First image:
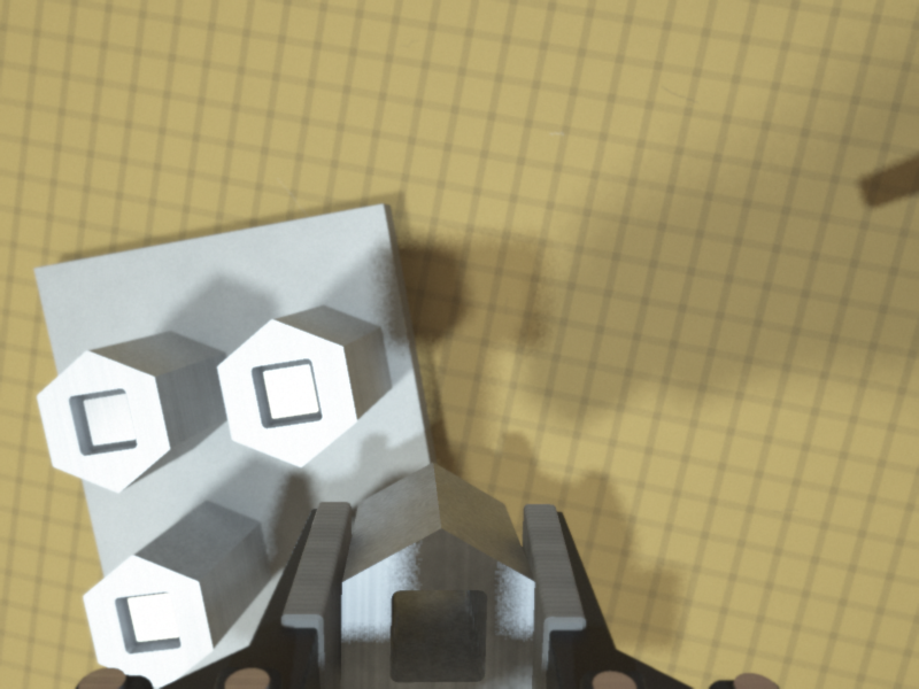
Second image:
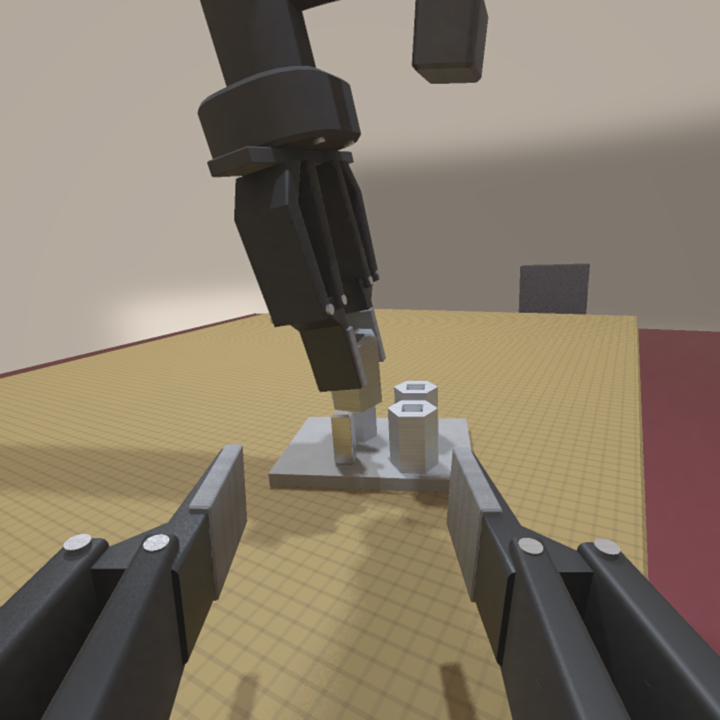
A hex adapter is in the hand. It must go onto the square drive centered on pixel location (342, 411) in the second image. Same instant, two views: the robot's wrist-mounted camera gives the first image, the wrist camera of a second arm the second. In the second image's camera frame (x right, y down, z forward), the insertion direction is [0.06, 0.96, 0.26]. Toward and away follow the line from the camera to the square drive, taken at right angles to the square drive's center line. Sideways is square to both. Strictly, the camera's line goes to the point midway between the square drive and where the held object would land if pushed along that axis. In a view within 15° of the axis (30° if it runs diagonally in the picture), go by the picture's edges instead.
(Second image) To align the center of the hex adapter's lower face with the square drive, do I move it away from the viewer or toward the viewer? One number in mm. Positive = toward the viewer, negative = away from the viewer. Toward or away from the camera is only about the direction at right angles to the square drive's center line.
-30

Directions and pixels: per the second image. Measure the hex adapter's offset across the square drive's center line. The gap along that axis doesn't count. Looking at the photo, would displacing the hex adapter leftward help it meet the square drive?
Yes

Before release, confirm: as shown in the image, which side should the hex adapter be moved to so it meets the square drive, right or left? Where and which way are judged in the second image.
Left

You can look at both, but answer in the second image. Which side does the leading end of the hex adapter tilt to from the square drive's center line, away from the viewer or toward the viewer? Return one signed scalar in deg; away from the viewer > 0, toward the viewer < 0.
10.0

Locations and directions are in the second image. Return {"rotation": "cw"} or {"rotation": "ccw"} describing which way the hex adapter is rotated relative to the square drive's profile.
{"rotation": "cw"}

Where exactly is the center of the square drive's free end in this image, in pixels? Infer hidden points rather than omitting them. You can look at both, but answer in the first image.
(331, 596)

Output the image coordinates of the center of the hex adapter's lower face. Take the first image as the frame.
(431, 543)

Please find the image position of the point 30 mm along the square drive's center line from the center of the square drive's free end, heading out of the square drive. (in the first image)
(285, 670)

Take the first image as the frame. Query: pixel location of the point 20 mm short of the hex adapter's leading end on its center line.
(434, 586)

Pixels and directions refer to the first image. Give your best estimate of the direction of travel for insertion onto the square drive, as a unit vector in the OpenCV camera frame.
[0.11, -0.13, 0.99]

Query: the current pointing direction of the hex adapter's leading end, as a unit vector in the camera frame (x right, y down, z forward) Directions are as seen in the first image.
[-0.06, -0.10, 0.99]

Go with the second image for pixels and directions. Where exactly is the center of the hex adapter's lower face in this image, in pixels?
(356, 399)

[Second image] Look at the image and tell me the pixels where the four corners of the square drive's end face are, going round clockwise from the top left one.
(335, 408), (351, 408), (348, 414), (332, 414)

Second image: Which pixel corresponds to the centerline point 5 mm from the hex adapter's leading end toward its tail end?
(355, 391)

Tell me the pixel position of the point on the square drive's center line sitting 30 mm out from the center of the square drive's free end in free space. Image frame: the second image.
(338, 366)

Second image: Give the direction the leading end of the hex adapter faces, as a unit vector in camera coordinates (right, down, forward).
[0.09, 0.90, 0.43]

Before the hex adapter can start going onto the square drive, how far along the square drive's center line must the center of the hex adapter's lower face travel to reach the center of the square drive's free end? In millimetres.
18 mm

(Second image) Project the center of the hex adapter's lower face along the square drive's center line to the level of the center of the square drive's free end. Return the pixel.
(358, 429)

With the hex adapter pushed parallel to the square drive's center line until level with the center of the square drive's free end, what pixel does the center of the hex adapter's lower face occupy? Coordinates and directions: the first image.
(444, 510)

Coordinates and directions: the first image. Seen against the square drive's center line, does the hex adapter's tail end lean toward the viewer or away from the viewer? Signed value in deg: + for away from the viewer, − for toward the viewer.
-6.2

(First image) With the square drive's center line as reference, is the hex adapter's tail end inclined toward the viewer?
yes
